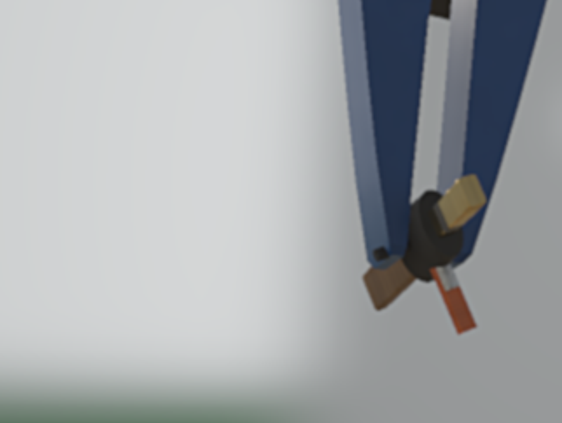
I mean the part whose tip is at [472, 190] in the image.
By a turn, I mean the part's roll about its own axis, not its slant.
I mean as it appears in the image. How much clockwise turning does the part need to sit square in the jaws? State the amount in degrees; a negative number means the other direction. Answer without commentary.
27
